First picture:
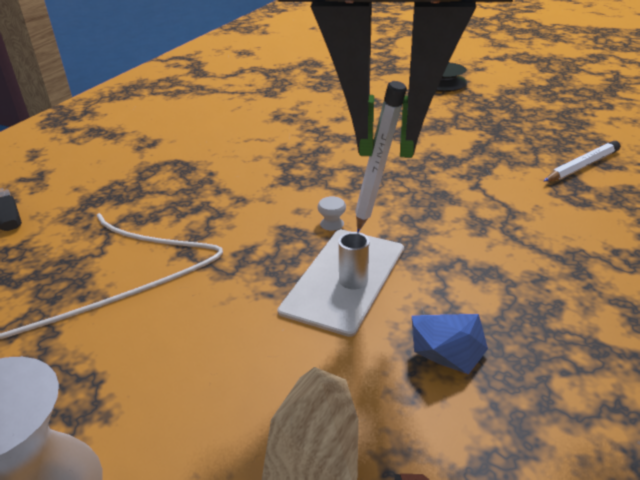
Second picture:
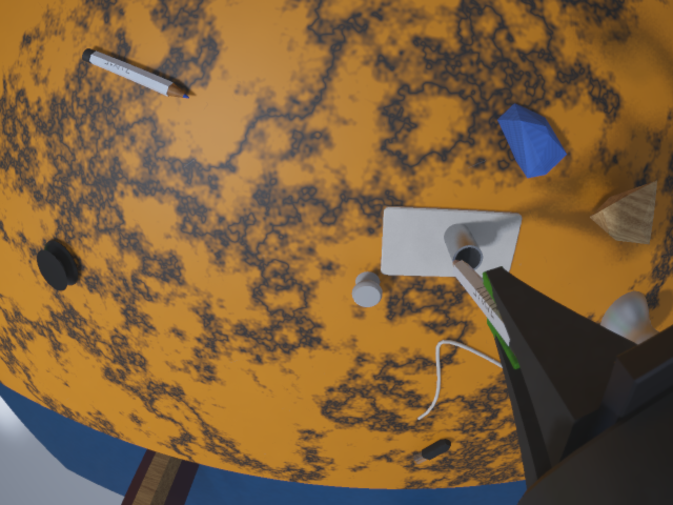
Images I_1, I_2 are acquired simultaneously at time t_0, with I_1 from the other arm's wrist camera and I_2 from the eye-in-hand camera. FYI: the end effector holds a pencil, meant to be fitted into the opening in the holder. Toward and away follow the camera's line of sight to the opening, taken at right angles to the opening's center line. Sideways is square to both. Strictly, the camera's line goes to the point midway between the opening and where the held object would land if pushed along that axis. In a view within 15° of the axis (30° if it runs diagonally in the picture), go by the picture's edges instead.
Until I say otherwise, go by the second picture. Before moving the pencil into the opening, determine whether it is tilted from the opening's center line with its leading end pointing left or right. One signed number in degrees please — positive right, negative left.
-9

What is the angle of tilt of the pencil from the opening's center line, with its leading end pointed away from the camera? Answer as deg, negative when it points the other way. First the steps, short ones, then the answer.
If it were straight, the pencil would be seen about 33° from end-on
It's seen about 24° from end-on
Its rear end leans 33 - 24 = 9° toward the camera, so its leading end points away from the camera
So: 9
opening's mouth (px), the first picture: (353, 240)
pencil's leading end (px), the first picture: (358, 232)
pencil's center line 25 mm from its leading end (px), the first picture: (366, 200)
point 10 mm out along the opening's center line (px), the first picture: (353, 226)
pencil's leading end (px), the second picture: (453, 260)
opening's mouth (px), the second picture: (468, 259)
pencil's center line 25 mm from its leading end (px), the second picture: (466, 275)
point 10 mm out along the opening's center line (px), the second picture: (472, 268)
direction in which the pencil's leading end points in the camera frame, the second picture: [0.05, -0.28, 0.96]
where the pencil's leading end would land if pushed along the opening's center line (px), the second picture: (453, 260)
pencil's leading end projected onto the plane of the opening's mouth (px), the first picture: (358, 232)
